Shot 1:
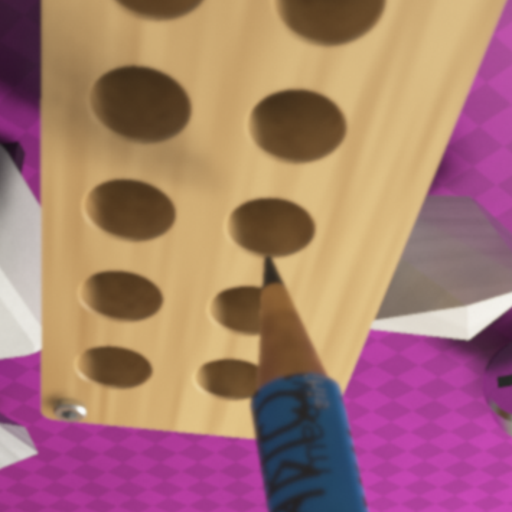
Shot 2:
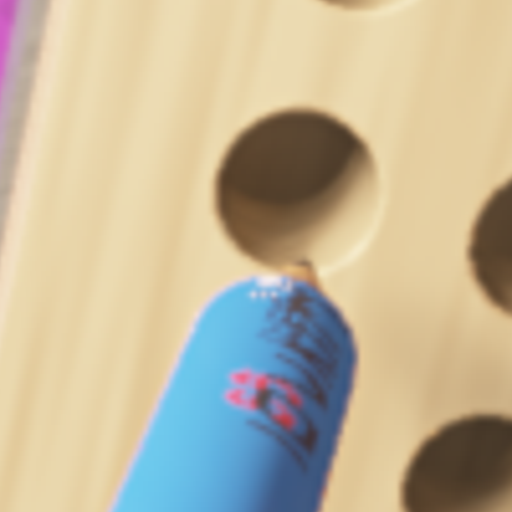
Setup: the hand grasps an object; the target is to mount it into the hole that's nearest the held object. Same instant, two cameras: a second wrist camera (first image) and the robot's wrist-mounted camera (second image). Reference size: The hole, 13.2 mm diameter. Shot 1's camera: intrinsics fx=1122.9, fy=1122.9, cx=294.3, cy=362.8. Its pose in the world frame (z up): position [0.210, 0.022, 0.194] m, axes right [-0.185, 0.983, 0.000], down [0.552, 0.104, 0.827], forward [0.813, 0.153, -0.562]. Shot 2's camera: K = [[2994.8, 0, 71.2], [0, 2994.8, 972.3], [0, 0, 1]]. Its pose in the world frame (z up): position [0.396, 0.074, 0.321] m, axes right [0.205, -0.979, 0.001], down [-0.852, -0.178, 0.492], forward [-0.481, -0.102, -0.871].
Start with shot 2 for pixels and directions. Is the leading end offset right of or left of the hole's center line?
Left
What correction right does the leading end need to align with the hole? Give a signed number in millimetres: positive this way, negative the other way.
1
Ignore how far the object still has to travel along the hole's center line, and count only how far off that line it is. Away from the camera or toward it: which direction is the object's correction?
Toward the camera.
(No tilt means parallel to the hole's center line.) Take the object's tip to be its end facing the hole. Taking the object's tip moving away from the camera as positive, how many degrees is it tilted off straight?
3°
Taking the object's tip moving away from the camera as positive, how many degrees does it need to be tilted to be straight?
-3°
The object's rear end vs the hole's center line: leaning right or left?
Left
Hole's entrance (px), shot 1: (269, 228)
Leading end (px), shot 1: (267, 259)
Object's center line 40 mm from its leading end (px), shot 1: (316, 504)
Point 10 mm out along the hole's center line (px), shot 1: (268, 280)
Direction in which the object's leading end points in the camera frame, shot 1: [-0.17, -0.82, 0.55]
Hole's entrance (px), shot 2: (299, 194)
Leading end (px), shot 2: (305, 267)
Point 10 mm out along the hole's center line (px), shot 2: (307, 228)
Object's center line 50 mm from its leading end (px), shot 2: (229, 481)
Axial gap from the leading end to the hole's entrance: 9 mm
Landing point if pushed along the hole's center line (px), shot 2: (297, 236)
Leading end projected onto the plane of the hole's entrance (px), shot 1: (268, 213)
